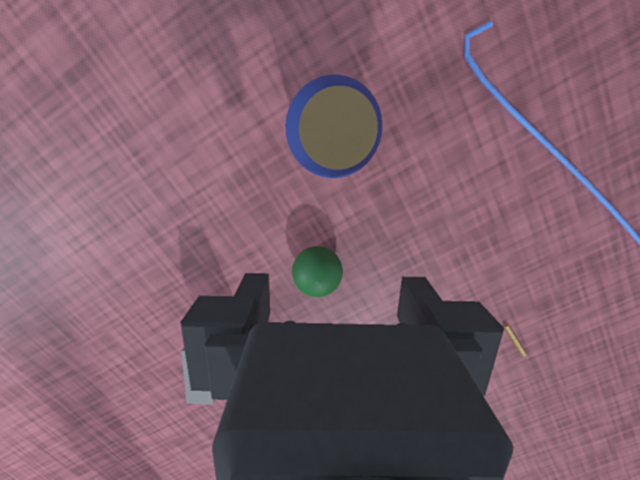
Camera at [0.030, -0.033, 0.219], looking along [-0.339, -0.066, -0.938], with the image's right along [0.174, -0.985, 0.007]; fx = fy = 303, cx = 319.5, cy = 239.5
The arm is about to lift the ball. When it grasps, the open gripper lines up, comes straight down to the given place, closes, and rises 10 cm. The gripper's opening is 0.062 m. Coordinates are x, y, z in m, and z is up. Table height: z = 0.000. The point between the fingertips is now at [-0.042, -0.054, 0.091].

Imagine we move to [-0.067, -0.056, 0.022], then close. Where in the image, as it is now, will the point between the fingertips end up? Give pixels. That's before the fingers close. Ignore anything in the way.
[326, 275]

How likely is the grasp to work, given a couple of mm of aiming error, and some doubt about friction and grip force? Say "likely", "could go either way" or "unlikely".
likely

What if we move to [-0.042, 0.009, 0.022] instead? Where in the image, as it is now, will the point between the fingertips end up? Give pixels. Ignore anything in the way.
[239, 228]

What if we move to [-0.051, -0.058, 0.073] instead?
[338, 293]

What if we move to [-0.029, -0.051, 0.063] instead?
[331, 245]

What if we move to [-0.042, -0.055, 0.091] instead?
[336, 294]
